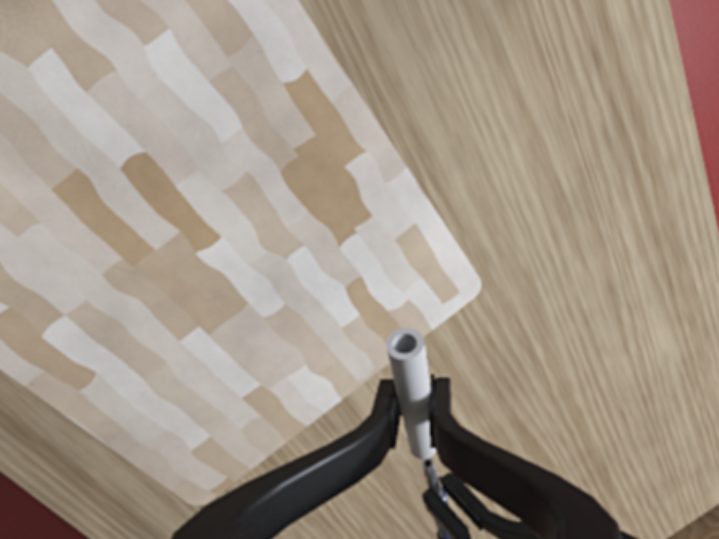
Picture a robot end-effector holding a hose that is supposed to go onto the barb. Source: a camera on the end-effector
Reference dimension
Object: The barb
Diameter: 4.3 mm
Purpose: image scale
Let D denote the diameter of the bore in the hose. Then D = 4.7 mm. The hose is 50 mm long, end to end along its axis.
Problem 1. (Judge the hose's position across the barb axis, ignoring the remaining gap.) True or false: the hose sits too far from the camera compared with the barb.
True
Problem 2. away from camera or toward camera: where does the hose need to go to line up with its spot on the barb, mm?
toward camera, 1.1 mm
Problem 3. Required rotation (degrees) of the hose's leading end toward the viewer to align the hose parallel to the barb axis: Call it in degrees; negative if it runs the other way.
2
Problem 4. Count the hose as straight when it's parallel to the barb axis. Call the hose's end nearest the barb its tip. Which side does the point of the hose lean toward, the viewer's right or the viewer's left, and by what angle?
The viewer's left, 2°
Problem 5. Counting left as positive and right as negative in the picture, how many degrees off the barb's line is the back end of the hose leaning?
-2°
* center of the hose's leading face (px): (423, 447)
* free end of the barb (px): (427, 463)
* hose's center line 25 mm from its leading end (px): (415, 404)
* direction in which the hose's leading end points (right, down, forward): [0.02, 0.52, 0.85]
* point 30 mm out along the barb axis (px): (413, 413)
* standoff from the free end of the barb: 8.8 mm
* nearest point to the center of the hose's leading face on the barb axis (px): (424, 450)
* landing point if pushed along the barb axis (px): (426, 459)
